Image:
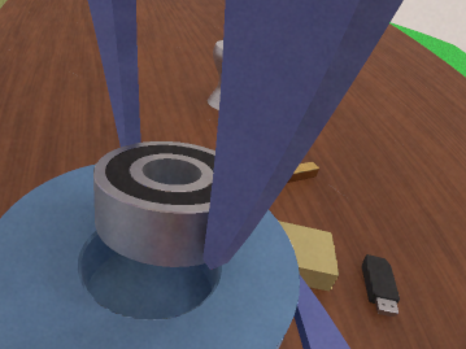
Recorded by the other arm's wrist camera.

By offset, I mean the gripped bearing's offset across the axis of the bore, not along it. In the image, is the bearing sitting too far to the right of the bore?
Yes
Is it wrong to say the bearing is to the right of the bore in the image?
No
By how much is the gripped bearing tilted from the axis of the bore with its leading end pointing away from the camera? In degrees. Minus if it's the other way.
-8.9
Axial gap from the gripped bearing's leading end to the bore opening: 13.9 mm
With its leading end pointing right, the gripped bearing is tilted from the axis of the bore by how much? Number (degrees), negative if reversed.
-1.7
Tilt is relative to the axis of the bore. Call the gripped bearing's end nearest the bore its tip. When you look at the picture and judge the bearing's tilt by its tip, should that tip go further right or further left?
The tip should go further right.
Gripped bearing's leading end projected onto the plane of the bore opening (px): (166, 254)
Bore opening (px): (149, 260)
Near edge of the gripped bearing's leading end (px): (168, 266)
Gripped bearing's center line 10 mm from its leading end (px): (170, 190)
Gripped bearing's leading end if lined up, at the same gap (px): (150, 226)
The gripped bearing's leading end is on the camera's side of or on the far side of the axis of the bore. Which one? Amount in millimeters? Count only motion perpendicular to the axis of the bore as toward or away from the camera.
2.7 mm to the far side
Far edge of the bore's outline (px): (152, 214)
